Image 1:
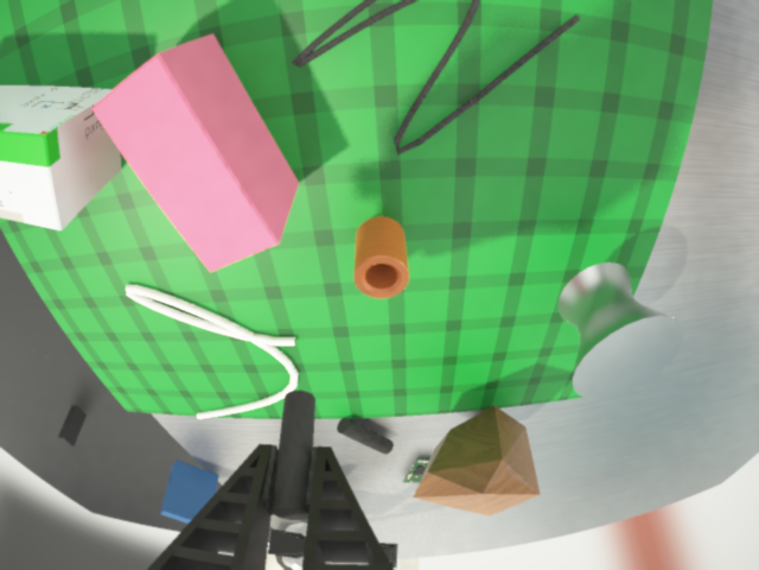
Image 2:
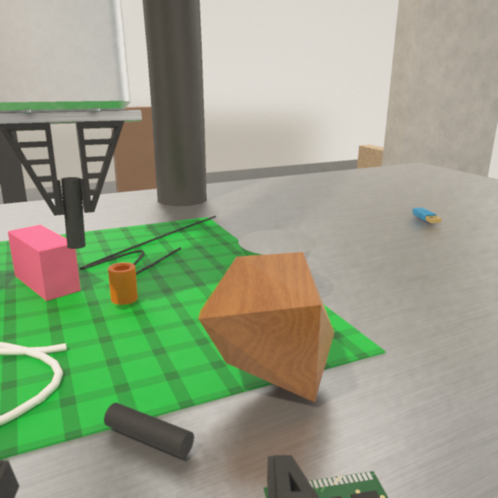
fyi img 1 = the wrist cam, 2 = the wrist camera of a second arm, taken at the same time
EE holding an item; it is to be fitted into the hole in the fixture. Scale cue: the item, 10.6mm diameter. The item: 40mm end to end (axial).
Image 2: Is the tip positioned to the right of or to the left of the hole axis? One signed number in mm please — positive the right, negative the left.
-26

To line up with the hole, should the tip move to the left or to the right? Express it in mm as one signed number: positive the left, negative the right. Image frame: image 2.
-26

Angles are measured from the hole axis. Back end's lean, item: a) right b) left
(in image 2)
a

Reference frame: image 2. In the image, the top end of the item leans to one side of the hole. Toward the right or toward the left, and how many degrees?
Toward the right, 2°

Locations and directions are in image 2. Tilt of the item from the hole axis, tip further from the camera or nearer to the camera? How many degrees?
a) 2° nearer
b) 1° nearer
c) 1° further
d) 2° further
a

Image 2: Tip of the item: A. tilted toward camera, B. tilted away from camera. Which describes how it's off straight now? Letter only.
A

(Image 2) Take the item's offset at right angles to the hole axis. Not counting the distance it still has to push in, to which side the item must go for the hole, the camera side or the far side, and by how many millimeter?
To the far side, 30 mm.

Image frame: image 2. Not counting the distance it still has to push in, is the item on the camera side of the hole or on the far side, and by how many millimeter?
On the camera side, 30 mm.
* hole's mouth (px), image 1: [381, 278]
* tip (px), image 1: [300, 399]
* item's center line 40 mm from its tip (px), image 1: [291, 513]
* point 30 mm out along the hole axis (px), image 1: [383, 349]
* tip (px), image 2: [76, 246]
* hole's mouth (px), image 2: [121, 267]
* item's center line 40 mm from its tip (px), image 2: [70, 179]
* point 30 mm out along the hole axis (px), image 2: [117, 225]
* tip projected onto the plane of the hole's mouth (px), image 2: [81, 289]
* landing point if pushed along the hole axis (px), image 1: [308, 337]
